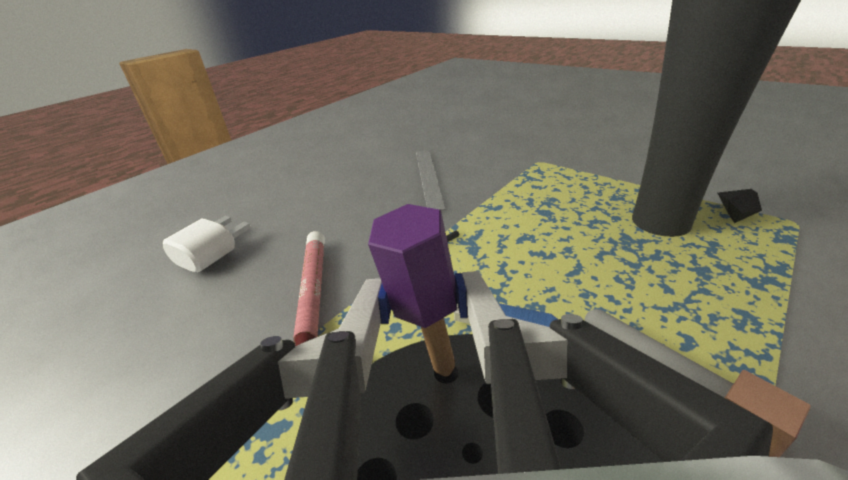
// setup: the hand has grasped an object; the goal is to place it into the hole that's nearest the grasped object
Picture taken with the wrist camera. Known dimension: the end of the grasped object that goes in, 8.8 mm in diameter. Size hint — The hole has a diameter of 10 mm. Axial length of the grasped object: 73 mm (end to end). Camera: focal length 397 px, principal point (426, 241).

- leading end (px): (446, 372)
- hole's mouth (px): (446, 372)
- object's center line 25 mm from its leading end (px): (434, 331)
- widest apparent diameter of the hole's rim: 25 px
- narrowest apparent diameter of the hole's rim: 21 px
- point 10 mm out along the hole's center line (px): (445, 356)
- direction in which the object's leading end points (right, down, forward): [0.19, 0.77, 0.60]
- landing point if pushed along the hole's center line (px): (446, 375)
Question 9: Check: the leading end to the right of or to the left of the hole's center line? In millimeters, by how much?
0.0 mm
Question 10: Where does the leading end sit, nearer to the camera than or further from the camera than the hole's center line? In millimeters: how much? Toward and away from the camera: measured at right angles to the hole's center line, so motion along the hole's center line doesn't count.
nearer, 1.0 mm
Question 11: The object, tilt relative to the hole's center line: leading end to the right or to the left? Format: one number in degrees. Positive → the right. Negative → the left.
7
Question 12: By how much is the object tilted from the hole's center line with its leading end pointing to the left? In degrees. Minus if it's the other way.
-7
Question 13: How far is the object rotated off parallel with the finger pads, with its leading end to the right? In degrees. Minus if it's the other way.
7
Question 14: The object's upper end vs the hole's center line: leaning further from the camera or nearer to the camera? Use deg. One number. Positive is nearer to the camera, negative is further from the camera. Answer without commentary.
2
